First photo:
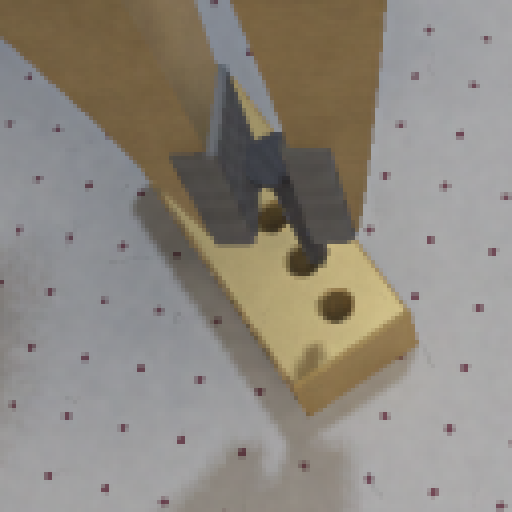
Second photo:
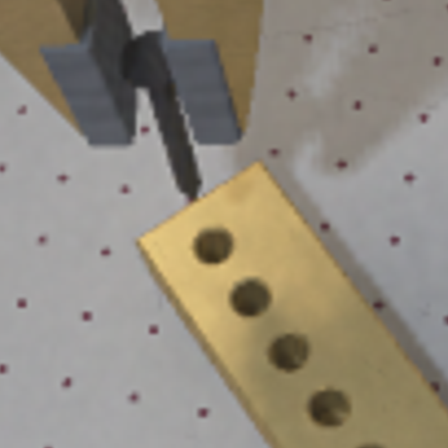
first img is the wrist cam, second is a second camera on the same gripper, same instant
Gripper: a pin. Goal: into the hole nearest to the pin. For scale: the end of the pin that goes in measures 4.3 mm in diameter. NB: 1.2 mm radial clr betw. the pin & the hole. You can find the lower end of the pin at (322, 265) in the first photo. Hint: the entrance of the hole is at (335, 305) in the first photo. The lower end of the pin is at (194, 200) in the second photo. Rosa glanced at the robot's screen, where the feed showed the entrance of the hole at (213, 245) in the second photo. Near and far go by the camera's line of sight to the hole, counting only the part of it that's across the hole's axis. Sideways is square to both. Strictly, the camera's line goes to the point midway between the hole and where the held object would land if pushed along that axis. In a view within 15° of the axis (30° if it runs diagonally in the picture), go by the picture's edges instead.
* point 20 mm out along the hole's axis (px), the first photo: (320, 265)
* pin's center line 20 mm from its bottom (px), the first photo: (302, 223)
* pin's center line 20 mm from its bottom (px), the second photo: (177, 143)
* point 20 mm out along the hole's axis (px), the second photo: (197, 200)
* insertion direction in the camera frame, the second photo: [-0.01, 0.25, 0.97]
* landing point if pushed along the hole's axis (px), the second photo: (210, 244)
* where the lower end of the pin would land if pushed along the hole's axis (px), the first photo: (338, 305)

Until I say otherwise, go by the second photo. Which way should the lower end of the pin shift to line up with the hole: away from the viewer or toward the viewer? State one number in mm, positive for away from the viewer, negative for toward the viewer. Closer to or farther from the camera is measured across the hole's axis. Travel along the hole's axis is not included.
-0.3

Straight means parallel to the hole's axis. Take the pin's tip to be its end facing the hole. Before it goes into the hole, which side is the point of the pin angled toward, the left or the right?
It's angled toward the left.
